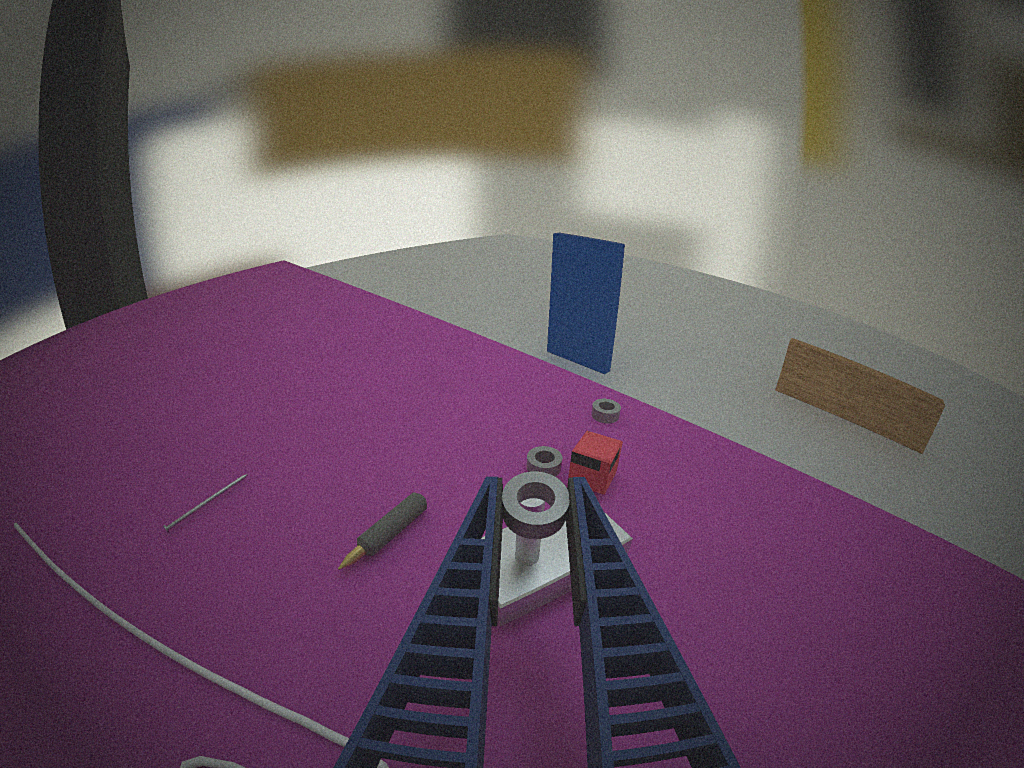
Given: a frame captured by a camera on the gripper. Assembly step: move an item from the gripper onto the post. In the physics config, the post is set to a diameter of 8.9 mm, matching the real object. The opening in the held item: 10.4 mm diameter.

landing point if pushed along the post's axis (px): (532, 530)
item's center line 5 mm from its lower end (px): (535, 502)
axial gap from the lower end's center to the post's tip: 8 mm
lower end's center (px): (534, 512)
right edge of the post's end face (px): (545, 498)
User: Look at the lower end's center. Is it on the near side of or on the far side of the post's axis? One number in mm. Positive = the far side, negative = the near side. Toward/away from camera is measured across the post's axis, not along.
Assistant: -14
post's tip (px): (531, 497)
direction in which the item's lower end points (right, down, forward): [-0.02, 0.80, 0.60]
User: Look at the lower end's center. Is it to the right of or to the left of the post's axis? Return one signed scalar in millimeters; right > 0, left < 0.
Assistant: 1
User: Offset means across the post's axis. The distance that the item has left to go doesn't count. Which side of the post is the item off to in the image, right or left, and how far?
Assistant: Right, 1 mm
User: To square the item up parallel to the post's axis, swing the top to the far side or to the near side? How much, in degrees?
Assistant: 9° to the far side
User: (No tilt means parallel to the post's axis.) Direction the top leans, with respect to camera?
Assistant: Toward the camera.
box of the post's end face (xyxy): [517, 488, 545, 506]
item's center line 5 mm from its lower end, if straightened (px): (535, 500)
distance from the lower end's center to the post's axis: 14 mm
